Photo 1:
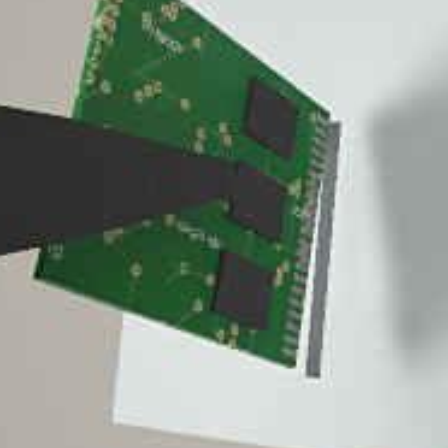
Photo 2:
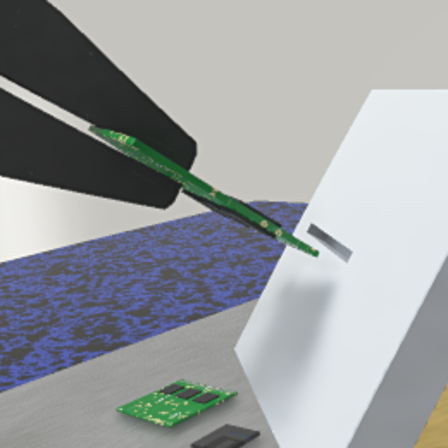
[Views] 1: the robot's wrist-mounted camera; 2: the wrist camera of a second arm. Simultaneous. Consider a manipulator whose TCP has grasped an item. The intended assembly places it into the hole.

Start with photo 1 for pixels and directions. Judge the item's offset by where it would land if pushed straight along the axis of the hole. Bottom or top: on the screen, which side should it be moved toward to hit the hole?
bottom
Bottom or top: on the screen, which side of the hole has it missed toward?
top
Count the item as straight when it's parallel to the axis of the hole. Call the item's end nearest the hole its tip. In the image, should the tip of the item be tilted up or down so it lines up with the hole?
up
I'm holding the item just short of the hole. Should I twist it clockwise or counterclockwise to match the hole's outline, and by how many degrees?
Clockwise, 6.1 degrees.
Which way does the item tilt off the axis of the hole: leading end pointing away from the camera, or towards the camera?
Towards
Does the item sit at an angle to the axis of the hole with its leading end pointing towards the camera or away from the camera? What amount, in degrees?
4.6° towards
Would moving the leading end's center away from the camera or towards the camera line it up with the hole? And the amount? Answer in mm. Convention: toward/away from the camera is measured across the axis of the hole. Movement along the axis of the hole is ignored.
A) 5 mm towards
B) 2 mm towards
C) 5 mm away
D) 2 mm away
C
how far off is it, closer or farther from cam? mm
closer, 5 mm
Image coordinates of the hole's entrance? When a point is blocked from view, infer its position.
(323, 247)
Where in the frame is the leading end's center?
(310, 235)
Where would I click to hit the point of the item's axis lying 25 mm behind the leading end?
(213, 180)
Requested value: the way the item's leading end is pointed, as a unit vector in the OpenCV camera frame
[0.44, 0.36, 0.83]
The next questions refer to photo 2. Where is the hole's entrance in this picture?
(327, 240)
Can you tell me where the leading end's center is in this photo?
(278, 237)
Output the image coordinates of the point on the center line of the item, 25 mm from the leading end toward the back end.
(198, 189)
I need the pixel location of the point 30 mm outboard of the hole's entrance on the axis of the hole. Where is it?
(225, 186)
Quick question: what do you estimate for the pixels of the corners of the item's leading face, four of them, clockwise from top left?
(246, 220), (320, 251), (316, 258), (243, 226)
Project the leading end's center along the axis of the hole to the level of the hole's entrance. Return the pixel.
(319, 259)
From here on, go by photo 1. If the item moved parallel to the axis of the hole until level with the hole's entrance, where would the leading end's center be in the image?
(348, 240)
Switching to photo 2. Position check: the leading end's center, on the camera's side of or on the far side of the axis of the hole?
Camera's side
